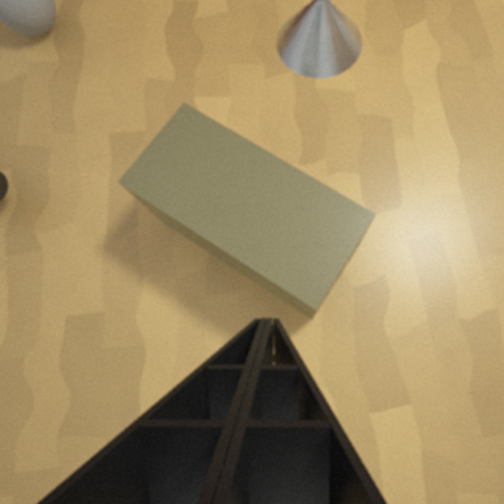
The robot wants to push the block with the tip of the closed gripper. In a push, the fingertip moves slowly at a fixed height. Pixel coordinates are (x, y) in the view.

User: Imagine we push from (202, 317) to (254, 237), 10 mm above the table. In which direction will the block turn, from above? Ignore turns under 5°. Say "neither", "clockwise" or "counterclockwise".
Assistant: neither
